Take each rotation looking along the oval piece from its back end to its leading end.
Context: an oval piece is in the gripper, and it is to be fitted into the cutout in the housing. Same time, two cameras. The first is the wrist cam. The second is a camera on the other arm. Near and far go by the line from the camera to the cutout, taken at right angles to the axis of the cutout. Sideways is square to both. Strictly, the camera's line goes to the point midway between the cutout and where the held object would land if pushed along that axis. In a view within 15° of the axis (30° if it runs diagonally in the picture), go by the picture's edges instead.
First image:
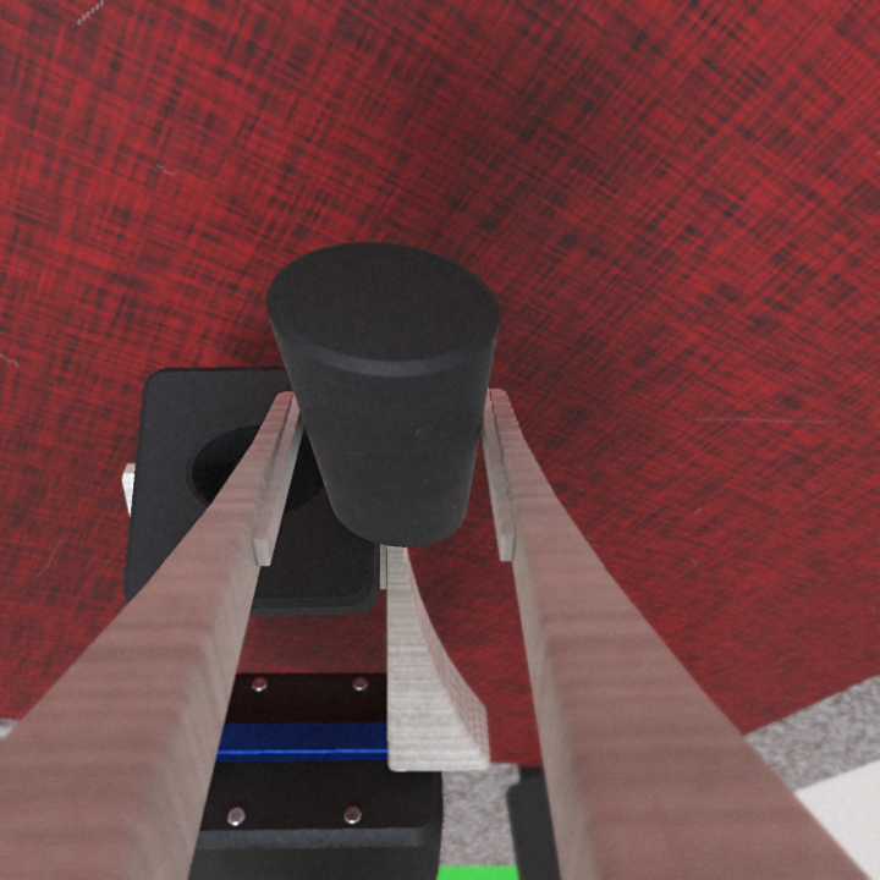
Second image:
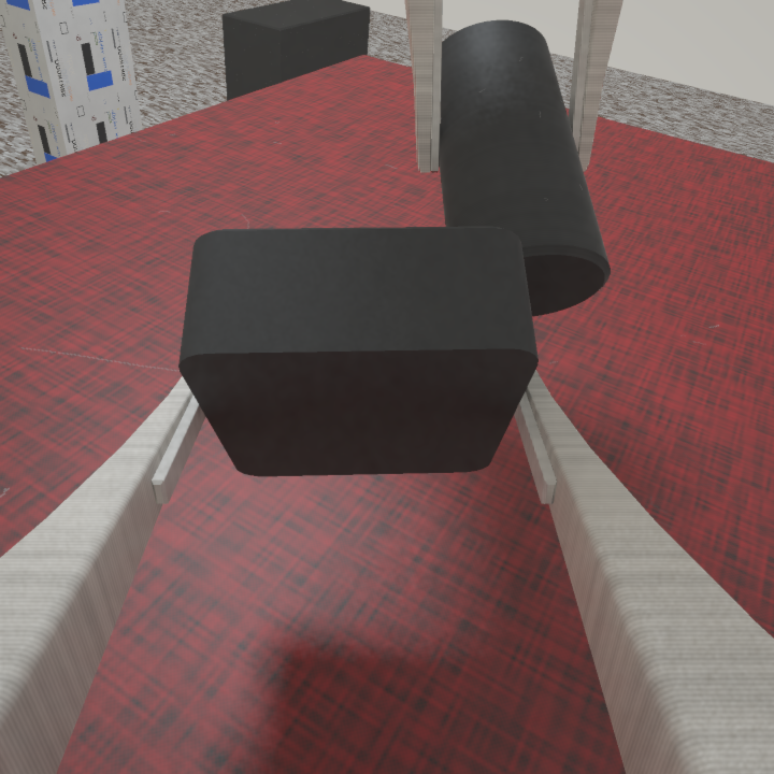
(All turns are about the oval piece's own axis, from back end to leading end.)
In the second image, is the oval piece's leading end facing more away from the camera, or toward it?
toward
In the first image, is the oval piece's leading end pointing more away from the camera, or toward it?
away
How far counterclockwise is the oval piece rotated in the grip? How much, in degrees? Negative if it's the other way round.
-9
